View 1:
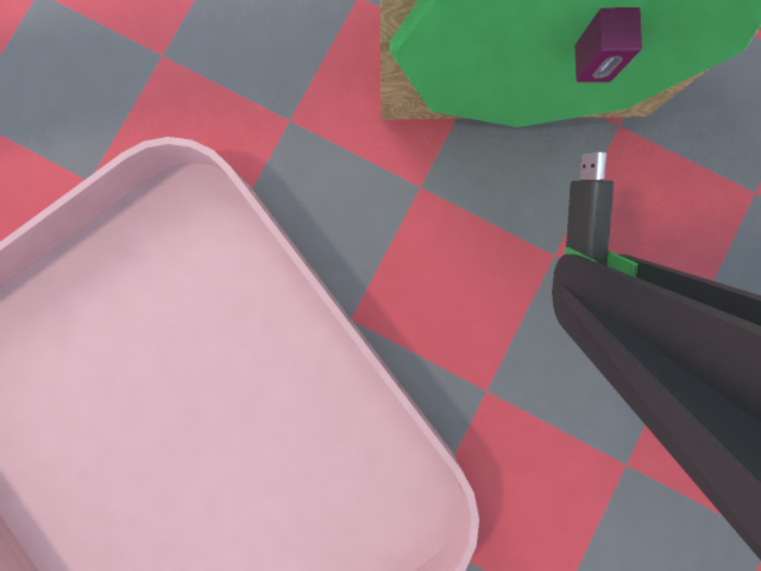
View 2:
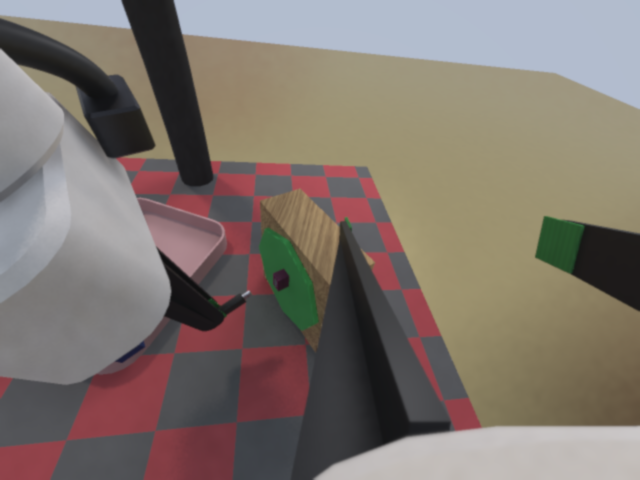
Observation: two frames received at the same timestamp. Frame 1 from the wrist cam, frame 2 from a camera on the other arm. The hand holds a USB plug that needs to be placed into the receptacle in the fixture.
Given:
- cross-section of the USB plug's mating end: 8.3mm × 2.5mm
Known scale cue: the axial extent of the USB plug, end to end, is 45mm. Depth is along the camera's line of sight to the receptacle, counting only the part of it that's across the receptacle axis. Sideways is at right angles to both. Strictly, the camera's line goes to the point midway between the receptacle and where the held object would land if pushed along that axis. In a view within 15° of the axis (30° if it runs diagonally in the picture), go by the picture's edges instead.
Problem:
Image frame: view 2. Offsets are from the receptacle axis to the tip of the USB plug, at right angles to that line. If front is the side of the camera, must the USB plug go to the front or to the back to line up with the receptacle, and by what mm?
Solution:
To the front, 4.0 mm.
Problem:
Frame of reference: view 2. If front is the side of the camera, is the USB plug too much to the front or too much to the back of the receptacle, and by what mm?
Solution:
Too much to the back, 4.0 mm.
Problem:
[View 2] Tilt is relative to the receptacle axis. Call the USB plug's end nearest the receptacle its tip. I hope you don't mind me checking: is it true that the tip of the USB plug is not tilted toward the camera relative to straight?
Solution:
No
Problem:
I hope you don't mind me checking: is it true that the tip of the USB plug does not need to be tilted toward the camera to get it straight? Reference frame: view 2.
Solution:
Yes
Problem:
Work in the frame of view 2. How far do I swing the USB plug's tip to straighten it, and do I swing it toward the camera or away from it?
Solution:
14°, away from the camera
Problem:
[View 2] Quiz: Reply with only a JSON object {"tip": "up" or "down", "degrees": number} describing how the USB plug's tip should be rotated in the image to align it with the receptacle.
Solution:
{"tip": "down", "degrees": 9}
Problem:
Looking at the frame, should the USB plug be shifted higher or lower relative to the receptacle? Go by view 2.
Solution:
Lower
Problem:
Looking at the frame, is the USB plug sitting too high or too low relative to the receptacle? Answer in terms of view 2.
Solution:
Too high
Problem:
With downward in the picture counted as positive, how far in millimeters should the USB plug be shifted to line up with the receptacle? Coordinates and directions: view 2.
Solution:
+1.1 mm
